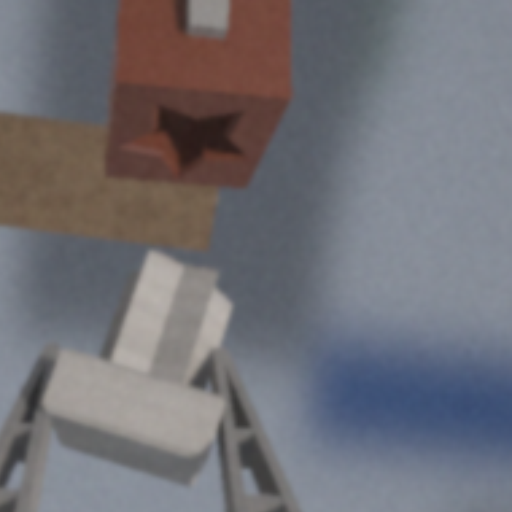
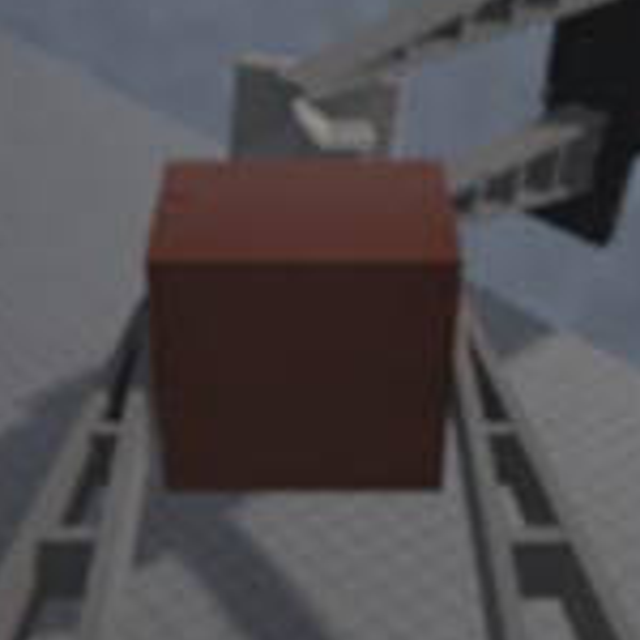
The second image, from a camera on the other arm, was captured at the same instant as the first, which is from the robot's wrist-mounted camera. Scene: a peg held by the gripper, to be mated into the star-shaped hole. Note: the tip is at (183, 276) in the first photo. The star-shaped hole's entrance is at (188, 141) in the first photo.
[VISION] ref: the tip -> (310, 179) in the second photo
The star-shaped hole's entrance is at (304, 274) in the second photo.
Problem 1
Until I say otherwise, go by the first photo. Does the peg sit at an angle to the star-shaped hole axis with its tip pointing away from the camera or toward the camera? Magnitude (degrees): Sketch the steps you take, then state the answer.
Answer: If it were straight, the peg would be seen about 68° from end-on
It's seen about 65° from end-on
Its rear end leans 68 - 65 = 3° toward the camera, so its tip points away from the camera
Final answer: Away, 3 deg
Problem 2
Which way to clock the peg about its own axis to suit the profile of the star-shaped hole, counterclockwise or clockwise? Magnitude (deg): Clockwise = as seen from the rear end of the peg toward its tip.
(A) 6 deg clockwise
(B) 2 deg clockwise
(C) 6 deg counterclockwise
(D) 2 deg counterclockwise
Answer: A
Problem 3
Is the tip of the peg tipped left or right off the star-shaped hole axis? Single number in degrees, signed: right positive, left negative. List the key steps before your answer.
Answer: Tip at (183, 276)
30 mm back along its center line: (133, 425)
If it were straight, that would be at (179, 434)
The difference has a component of 46.1 px left
At about 5.64 px/mm, that's 46.1 / 5.64 = 8.2 mm
Its rear end leans asin(8.2 / 30) = 16° that way, so its tip points right
Final answer: 16
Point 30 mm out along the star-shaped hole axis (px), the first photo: (185, 285)
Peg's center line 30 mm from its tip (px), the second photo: (312, 149)
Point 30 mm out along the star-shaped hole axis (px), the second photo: (304, 170)
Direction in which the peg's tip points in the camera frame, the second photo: [-0.01, 0.33, -0.94]
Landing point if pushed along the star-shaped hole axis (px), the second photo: (310, 279)
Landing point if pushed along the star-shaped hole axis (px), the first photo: (186, 139)
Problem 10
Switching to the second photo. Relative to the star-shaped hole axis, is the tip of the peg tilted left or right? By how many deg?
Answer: Left, 1 deg
